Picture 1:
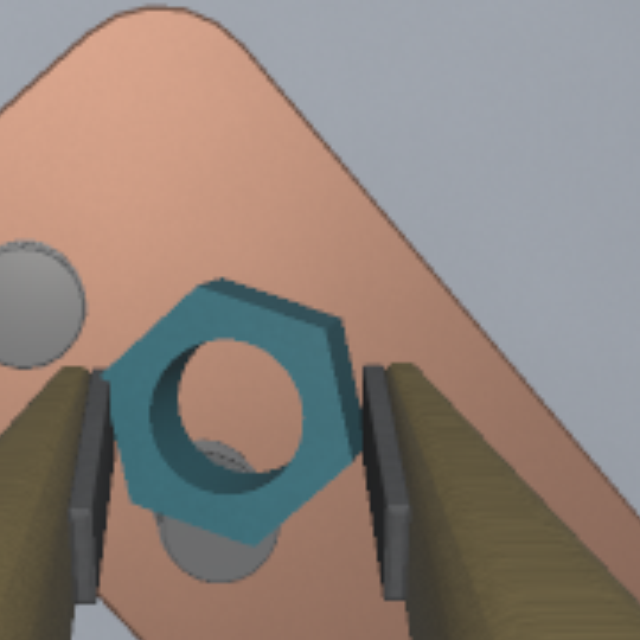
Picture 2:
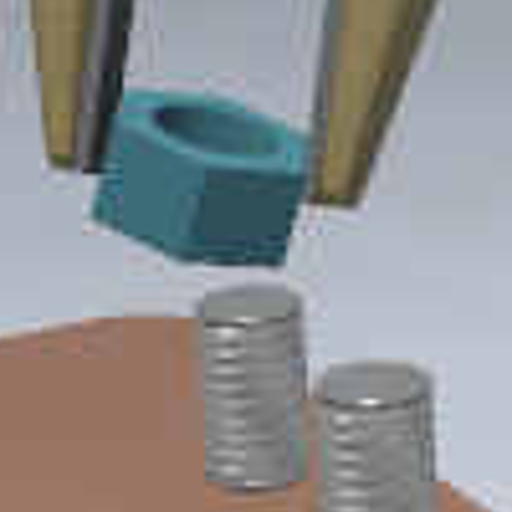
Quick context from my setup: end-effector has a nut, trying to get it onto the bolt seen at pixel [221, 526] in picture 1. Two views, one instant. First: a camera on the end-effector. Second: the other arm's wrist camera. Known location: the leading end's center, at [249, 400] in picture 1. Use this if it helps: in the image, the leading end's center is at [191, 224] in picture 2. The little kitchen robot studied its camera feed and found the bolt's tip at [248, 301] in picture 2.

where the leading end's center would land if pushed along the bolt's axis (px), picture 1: [234, 385]

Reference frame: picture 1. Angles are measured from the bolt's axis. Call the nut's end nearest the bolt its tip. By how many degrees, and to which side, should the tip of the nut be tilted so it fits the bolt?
18° to the left

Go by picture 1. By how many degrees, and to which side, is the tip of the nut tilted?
18° to the right
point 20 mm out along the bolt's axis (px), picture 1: [244, 571]
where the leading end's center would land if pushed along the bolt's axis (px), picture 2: [199, 344]

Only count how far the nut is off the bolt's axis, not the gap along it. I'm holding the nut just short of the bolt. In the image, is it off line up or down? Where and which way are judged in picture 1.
up
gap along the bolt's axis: 12.6 mm
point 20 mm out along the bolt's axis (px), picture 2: [238, 117]
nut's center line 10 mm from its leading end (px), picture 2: [215, 132]

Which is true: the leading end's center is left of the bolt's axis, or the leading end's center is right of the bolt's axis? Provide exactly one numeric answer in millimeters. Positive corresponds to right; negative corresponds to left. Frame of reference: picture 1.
+1.3
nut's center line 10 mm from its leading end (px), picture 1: [226, 417]

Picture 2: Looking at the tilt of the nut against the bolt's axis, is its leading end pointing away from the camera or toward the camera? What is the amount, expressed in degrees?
away, 4°

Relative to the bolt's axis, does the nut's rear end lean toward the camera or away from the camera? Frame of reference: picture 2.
toward
